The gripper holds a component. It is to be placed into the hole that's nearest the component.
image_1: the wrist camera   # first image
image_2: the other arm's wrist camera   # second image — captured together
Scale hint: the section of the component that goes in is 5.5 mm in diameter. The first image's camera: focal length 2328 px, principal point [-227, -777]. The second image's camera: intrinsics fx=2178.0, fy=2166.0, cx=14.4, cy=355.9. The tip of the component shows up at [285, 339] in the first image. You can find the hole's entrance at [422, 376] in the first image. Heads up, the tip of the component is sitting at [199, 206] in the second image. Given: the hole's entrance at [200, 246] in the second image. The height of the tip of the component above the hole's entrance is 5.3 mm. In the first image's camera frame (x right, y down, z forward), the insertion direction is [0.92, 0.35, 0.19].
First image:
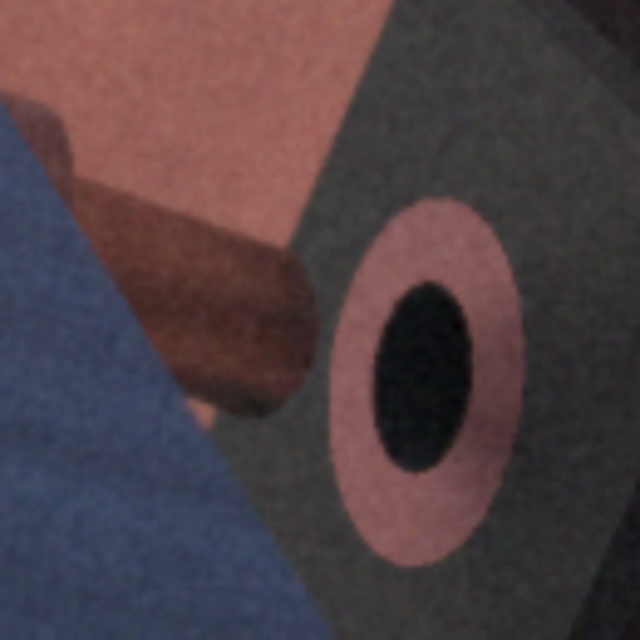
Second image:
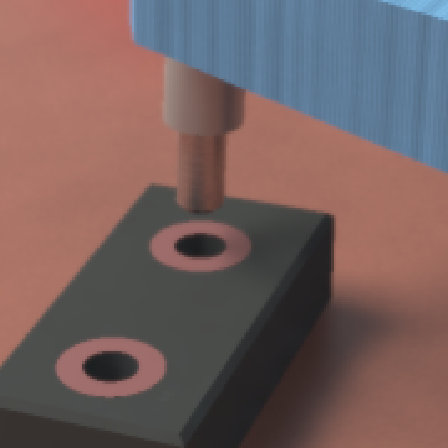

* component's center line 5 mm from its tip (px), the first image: [159, 295]
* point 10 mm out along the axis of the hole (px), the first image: [165, 299]
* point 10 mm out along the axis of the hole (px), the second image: [200, 169]
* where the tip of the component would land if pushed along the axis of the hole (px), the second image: [199, 246]
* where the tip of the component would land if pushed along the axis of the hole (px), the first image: [419, 379]
